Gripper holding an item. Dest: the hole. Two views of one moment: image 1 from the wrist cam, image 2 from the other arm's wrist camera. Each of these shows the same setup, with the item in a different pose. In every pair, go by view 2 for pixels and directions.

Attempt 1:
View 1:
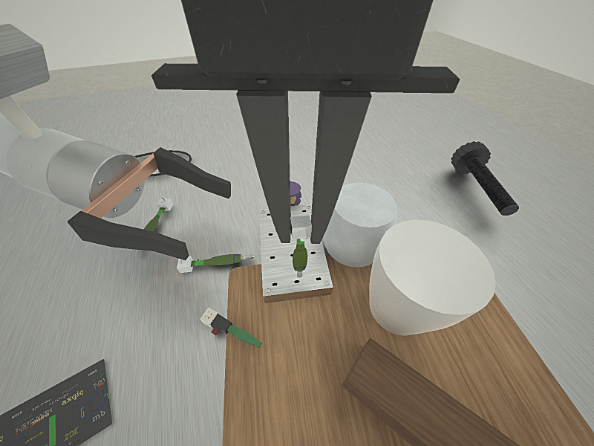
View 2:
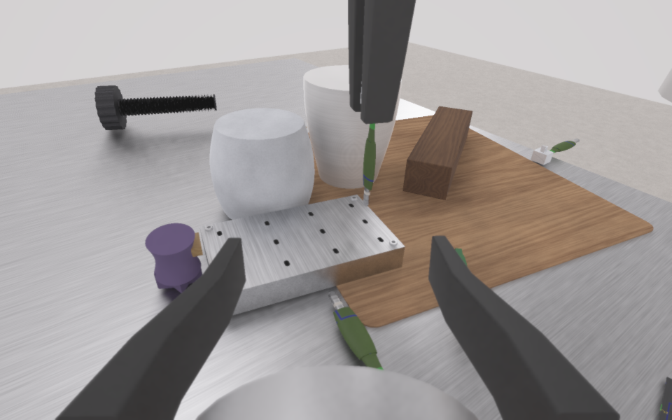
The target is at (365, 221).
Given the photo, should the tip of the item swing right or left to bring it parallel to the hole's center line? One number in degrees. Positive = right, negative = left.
0
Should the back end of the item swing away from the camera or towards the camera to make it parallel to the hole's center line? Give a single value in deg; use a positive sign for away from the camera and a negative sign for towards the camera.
0
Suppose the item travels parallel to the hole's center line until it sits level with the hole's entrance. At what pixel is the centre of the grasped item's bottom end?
(364, 219)
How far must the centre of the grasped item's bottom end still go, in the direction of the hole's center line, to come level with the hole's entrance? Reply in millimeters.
11.6 mm

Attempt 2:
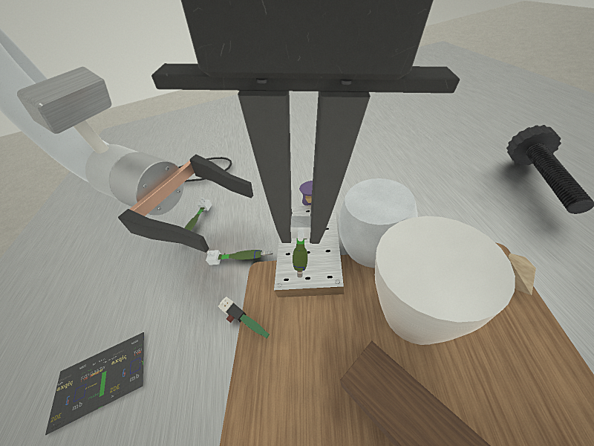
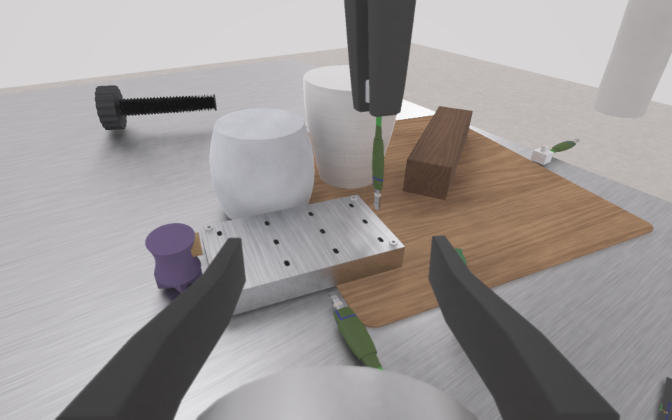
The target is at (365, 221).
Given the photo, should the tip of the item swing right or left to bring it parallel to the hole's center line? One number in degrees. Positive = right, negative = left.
-4
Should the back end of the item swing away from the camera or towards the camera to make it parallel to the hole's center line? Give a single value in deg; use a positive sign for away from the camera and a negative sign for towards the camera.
-9
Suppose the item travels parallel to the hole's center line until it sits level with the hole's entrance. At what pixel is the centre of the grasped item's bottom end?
(375, 224)
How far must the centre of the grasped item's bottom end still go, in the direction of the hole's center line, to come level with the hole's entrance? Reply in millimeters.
13.0 mm

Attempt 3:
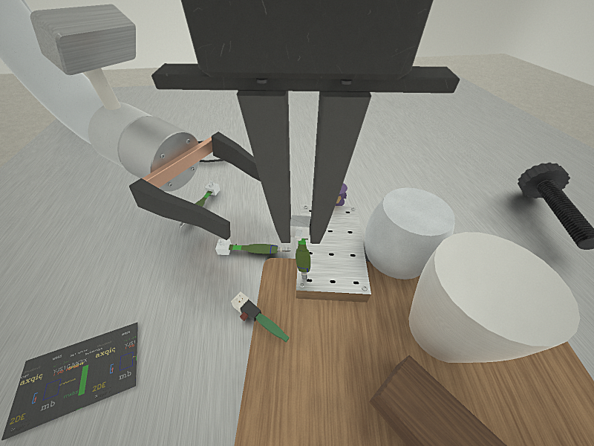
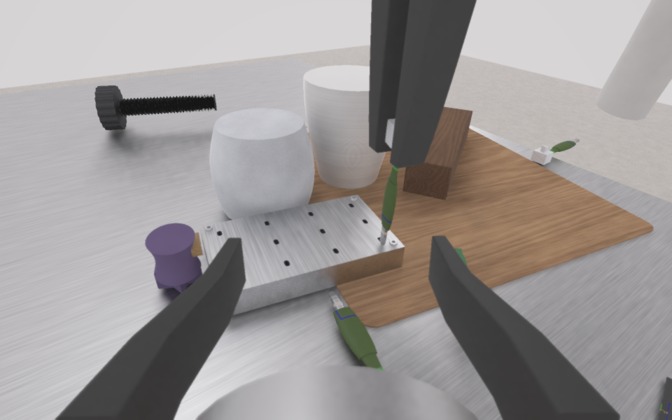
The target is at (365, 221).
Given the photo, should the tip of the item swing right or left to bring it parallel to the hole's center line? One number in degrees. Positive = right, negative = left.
2
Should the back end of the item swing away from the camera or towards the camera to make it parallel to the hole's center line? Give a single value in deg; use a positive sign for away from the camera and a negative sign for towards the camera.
3
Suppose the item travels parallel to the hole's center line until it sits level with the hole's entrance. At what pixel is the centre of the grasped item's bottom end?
(382, 244)
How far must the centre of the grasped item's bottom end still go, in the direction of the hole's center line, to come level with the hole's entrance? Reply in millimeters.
0.3 mm

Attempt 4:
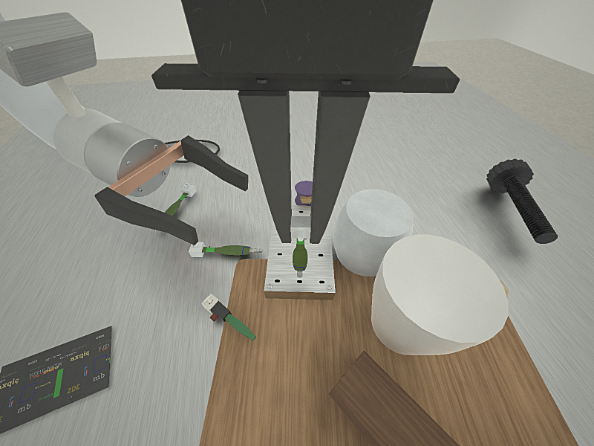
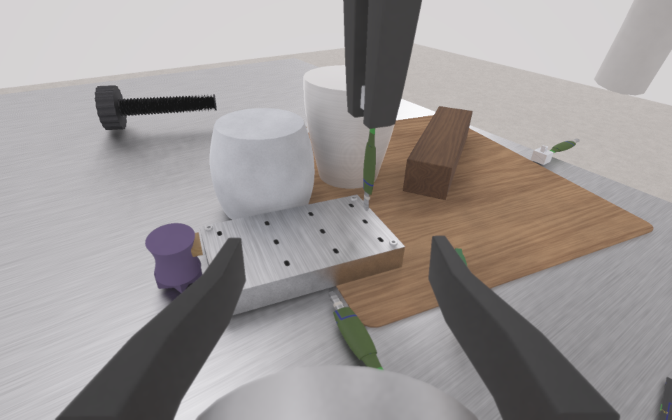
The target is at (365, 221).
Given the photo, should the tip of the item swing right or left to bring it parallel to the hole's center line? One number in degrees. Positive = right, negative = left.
0
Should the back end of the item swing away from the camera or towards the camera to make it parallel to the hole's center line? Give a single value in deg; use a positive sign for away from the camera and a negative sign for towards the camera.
0
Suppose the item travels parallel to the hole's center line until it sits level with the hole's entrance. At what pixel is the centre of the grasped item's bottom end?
(365, 221)
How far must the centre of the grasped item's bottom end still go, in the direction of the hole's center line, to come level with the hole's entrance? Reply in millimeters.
9.8 mm
